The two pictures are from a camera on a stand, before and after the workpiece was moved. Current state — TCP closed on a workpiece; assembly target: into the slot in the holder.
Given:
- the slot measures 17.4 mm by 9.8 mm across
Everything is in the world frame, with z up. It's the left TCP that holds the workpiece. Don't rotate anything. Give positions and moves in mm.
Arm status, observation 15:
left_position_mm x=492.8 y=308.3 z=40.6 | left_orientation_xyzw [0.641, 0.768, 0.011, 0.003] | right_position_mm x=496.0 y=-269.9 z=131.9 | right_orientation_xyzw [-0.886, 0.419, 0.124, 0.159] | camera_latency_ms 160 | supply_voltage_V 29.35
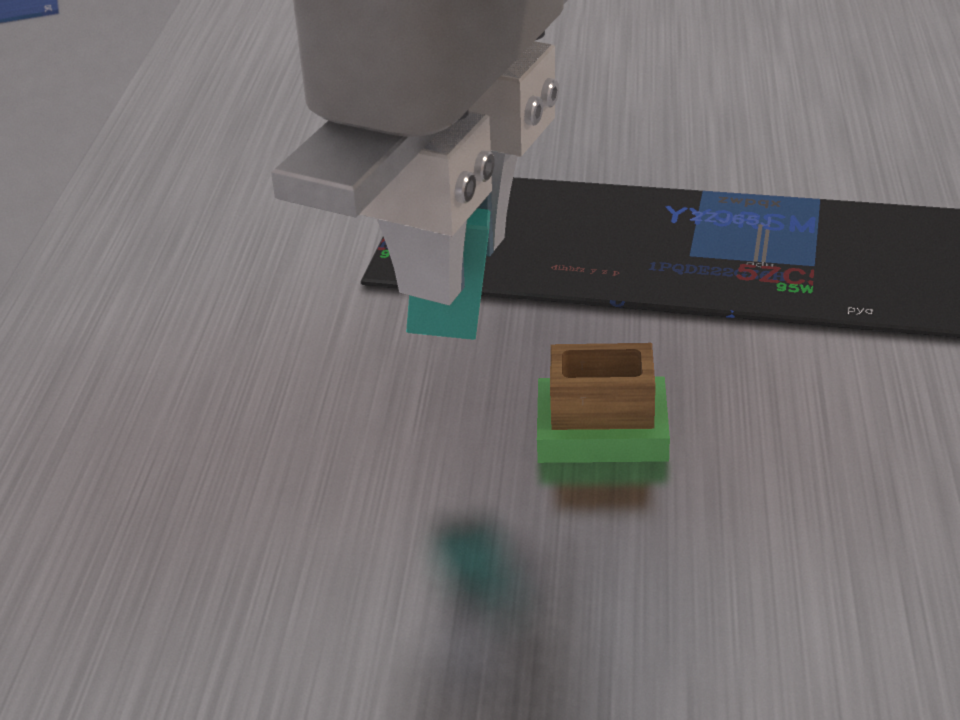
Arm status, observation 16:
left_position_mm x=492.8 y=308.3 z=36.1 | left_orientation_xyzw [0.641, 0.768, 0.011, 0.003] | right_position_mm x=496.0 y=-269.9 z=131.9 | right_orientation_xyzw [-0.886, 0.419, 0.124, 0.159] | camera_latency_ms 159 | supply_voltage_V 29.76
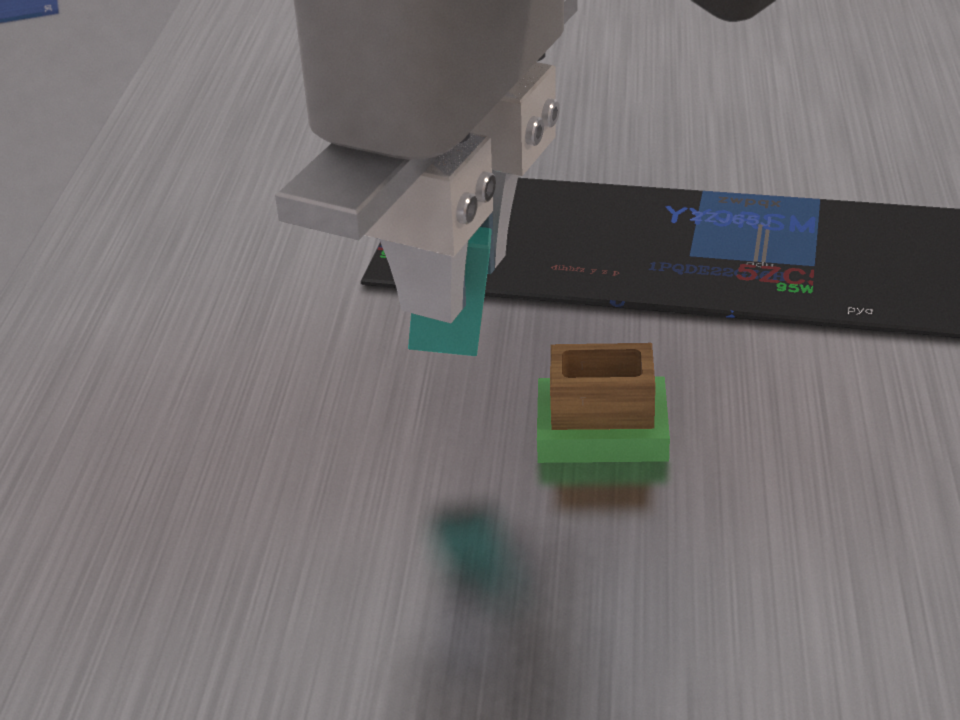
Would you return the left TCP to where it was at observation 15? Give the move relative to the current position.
x=0.0 y=0.0 z=4.5

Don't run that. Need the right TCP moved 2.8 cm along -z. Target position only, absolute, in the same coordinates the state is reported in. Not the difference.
x=496.0 y=-269.9 z=103.9
